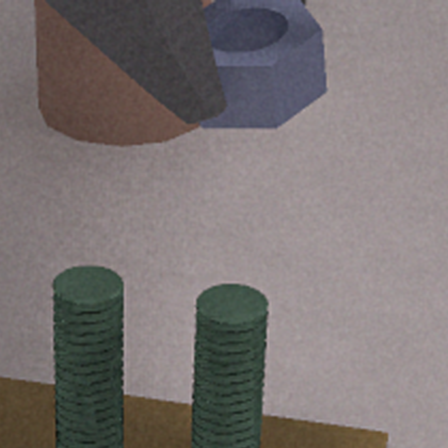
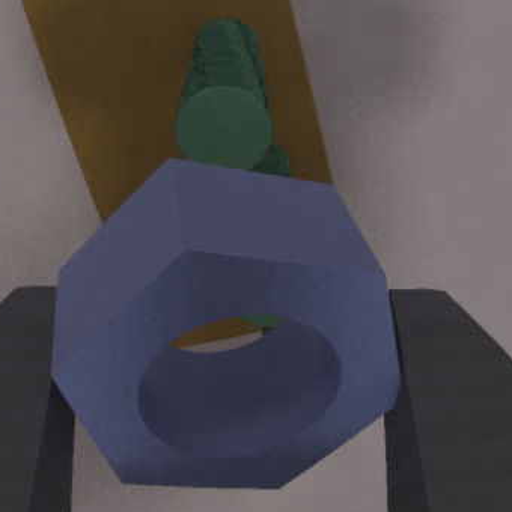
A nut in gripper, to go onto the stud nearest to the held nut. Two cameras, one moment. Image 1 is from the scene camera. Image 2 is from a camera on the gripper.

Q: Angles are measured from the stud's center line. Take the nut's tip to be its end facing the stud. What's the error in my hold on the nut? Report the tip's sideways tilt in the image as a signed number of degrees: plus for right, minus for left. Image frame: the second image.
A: -10°

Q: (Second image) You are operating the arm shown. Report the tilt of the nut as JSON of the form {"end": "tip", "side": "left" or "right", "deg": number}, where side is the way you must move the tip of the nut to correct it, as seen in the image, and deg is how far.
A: {"end": "tip", "side": "right", "deg": 10}

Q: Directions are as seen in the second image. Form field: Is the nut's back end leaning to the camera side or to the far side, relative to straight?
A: The back end leans 4° to the far side.

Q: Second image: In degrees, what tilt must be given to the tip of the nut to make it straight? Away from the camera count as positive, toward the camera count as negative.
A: +4°

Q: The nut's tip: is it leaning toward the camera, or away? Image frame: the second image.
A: toward

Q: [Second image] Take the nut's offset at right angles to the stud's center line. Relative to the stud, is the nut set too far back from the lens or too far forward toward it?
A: Too far forward toward the lens, 2.7 mm.

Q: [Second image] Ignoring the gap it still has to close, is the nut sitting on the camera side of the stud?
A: Yes
